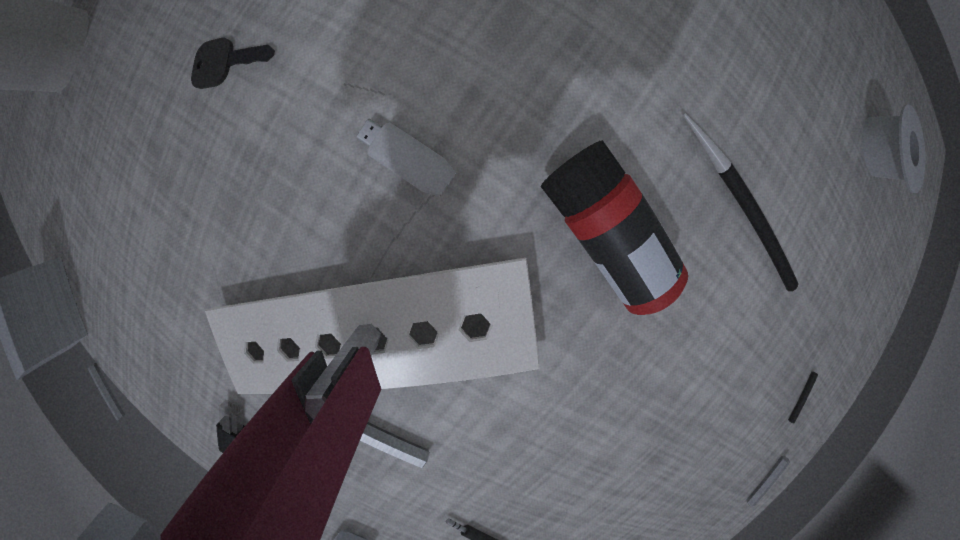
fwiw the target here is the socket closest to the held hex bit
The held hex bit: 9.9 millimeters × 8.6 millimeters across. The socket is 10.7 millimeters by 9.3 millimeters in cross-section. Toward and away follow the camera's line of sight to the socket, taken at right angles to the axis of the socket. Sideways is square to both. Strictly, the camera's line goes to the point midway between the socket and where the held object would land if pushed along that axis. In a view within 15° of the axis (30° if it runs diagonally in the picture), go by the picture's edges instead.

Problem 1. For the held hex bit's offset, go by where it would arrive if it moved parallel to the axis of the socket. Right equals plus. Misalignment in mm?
-3 mm
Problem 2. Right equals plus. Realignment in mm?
3 mm
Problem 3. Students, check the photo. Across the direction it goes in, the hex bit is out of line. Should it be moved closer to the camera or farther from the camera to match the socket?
Farther
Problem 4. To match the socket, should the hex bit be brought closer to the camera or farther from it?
Farther
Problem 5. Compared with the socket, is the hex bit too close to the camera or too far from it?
Too close
